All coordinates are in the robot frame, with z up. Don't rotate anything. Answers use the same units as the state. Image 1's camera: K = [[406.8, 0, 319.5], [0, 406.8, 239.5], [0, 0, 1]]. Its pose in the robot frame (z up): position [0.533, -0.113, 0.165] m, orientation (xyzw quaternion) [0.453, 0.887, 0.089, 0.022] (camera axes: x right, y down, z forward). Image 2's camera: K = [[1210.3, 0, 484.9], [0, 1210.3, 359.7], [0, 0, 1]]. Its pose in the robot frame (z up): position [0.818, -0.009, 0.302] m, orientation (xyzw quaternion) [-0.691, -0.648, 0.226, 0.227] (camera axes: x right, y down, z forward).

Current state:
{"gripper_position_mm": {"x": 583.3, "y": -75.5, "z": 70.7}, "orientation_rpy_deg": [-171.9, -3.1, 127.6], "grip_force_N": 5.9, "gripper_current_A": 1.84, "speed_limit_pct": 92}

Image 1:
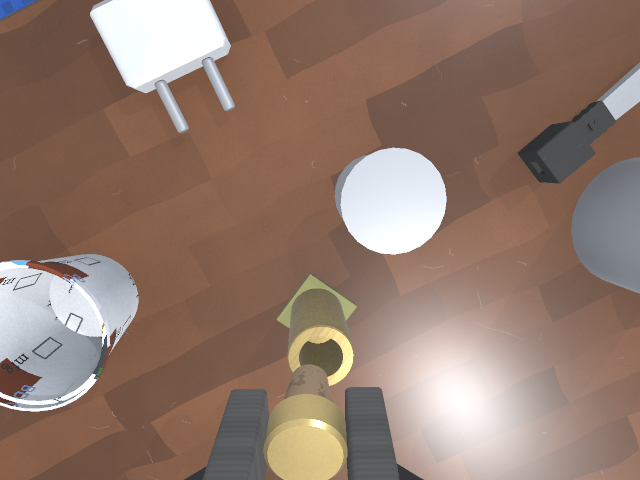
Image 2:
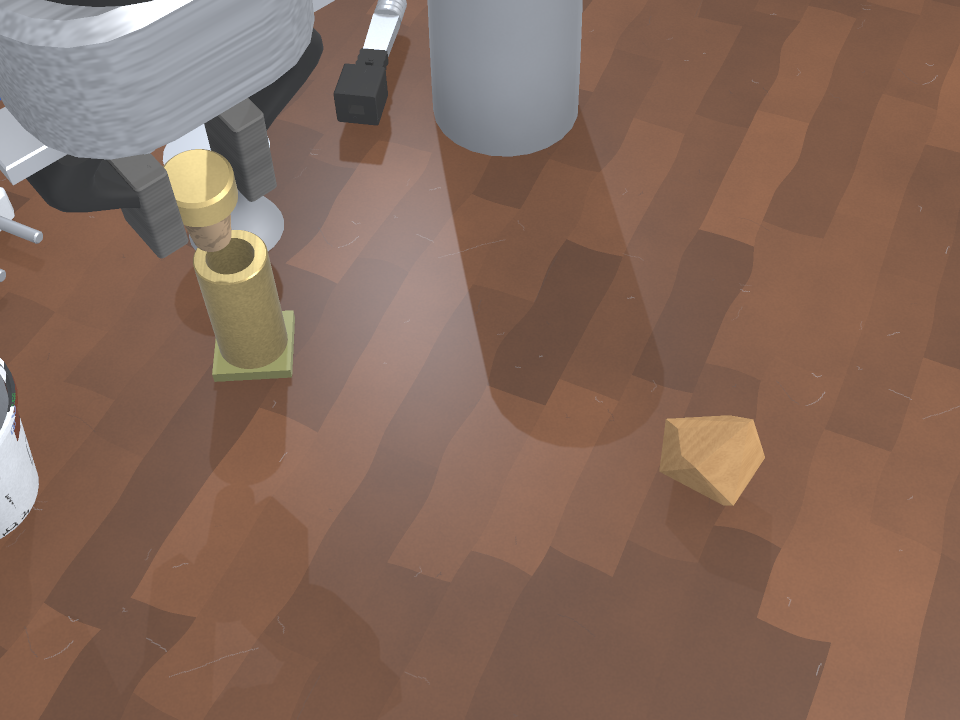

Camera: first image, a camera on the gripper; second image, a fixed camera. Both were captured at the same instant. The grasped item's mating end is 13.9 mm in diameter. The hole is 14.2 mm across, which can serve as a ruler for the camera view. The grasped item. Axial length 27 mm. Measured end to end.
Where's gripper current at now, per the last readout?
1.84 A
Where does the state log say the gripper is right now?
{"x": 583.3, "y": -75.5, "z": 70.7}
